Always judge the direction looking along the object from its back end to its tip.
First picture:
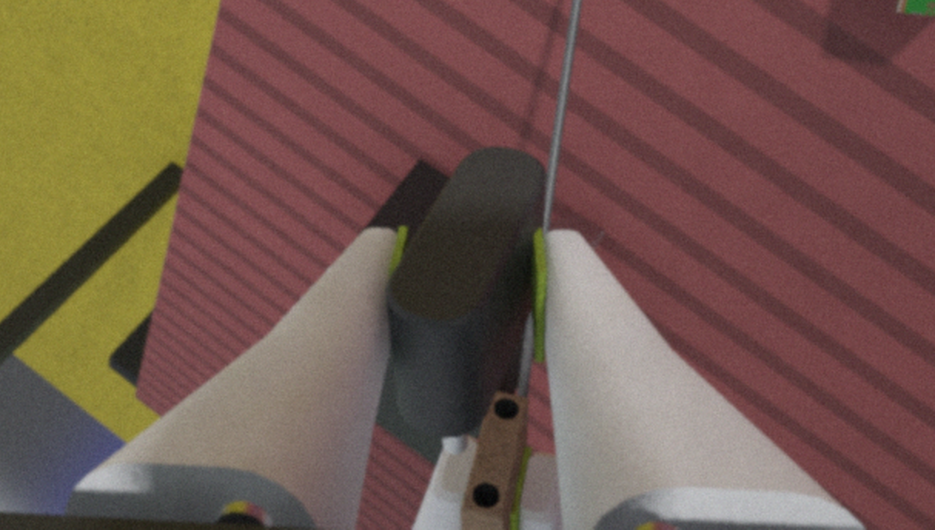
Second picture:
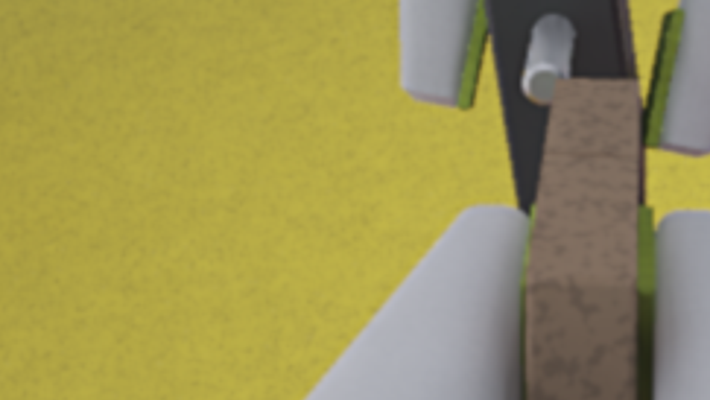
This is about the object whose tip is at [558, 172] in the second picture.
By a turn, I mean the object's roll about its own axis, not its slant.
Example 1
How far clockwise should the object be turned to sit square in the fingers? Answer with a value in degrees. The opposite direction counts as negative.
-19

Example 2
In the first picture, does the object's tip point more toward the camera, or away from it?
away

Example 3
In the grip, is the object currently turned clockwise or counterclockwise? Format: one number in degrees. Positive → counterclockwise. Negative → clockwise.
-19
